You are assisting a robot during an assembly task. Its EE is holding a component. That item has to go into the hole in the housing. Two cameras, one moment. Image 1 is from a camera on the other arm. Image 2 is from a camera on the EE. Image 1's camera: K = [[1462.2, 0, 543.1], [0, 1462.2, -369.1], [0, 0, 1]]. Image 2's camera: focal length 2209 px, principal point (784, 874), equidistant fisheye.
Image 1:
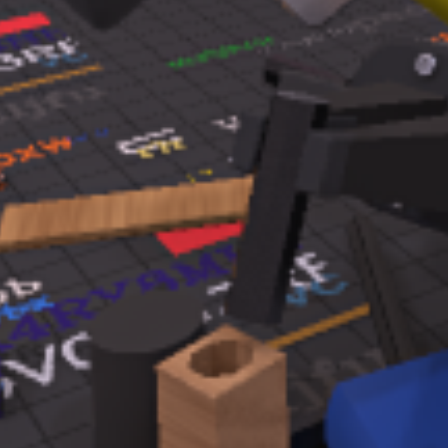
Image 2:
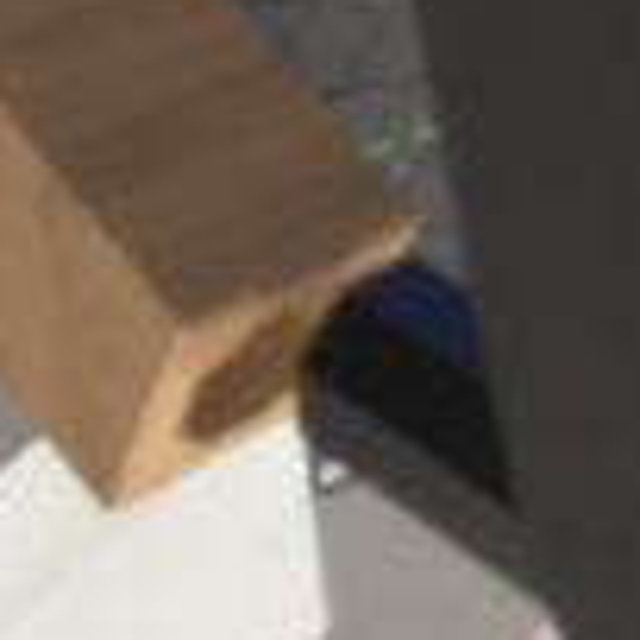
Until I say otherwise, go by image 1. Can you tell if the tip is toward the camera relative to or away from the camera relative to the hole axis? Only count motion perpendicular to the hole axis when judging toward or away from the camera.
away
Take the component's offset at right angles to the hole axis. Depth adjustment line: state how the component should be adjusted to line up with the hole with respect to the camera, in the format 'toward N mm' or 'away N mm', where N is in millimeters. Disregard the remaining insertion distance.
toward 4.1 mm
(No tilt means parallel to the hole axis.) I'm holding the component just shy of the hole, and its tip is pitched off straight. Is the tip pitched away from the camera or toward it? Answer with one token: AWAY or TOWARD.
TOWARD
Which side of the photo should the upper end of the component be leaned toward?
The left.
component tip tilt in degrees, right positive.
-16
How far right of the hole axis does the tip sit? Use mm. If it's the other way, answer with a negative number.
5.7
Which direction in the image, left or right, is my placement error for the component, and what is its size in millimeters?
Right, 5.7 mm
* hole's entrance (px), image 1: (221, 358)
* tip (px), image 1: (252, 315)
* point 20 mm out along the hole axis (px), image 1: (217, 250)
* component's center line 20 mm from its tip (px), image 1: (278, 199)
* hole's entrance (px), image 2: (264, 370)
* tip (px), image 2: (372, 352)
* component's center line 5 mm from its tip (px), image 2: (444, 400)
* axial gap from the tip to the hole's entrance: 4.9 mm
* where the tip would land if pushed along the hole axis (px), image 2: (311, 281)
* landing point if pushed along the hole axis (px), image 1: (253, 340)
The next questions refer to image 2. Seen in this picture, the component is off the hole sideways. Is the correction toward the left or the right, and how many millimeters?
Toward the left, 4.6 mm
